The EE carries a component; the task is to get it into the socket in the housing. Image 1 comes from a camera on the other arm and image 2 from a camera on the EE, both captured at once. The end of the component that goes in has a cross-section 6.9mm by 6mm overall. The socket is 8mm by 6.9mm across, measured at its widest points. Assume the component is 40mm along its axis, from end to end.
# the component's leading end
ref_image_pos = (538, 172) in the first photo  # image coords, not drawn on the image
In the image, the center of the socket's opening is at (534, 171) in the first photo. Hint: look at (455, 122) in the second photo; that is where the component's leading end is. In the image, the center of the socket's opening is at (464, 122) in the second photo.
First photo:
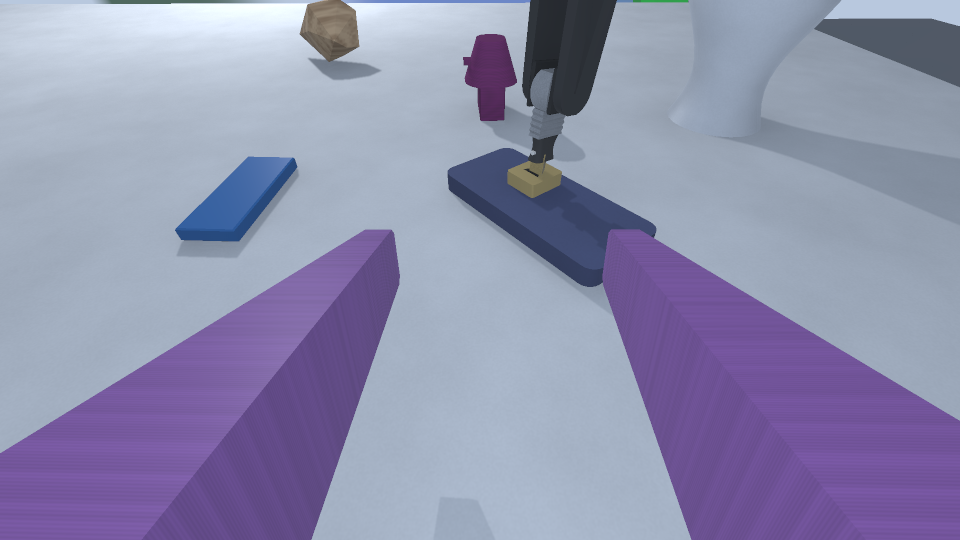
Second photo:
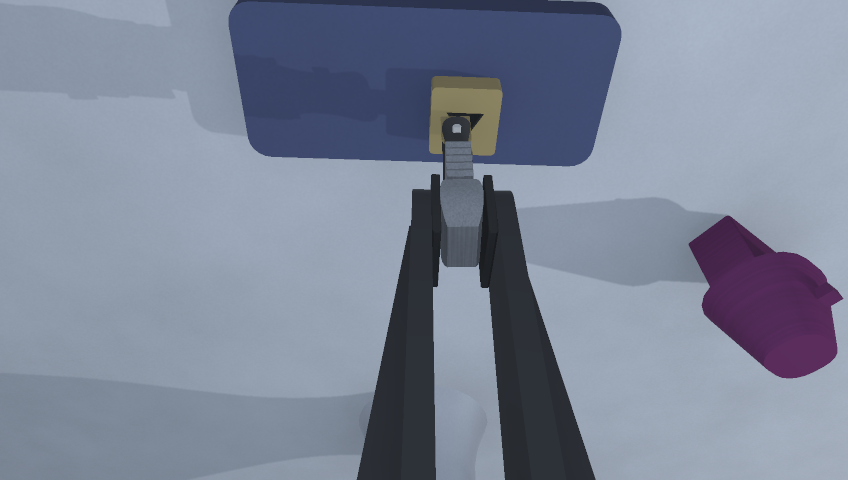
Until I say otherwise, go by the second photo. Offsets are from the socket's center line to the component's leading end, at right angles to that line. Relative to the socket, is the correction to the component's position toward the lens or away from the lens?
Away from the lens

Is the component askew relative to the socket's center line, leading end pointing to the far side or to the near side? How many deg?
near side, 7°

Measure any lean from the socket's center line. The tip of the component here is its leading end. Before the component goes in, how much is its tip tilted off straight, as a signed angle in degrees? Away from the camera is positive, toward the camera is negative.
-7°

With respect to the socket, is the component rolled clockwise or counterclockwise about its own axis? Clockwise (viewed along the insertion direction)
counterclockwise
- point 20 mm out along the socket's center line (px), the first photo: (538, 126)
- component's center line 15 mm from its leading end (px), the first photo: (544, 137)
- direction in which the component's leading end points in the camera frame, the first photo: [-0.10, 0.79, 0.61]
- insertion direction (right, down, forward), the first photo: [0.00, 0.74, 0.68]
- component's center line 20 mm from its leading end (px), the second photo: (458, 178)
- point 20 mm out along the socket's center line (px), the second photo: (469, 168)
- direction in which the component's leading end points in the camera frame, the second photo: [0.00, -0.74, 0.67]
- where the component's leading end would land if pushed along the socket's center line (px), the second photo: (454, 121)
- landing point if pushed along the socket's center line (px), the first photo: (538, 173)
